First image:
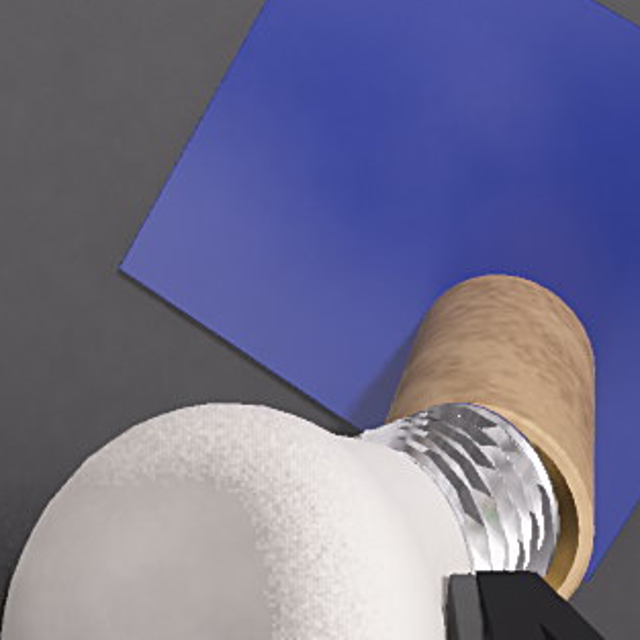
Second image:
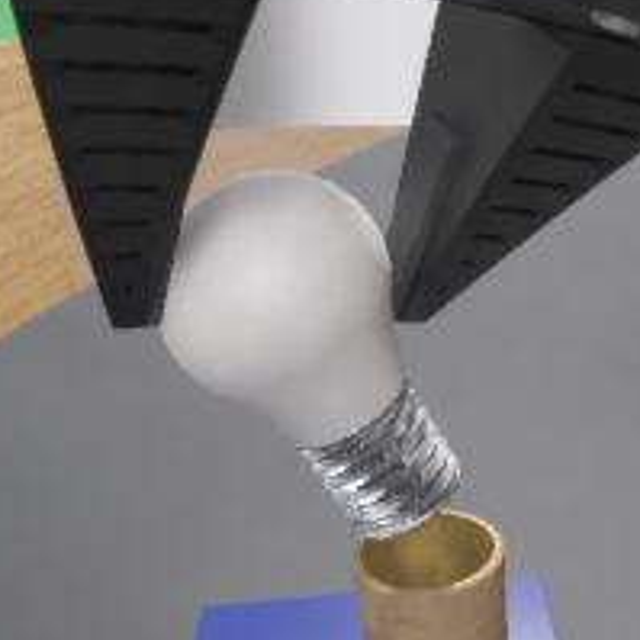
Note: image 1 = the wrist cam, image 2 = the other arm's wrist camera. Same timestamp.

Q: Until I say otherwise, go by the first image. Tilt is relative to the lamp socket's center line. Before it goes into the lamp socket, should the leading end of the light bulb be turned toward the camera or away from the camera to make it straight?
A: toward

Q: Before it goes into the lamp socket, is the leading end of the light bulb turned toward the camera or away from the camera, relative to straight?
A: away

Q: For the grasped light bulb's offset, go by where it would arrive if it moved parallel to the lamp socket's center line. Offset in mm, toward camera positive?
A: 4.4 mm

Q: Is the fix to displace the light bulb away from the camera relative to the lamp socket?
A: Yes

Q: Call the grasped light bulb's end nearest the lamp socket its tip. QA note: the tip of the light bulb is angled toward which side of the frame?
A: Right
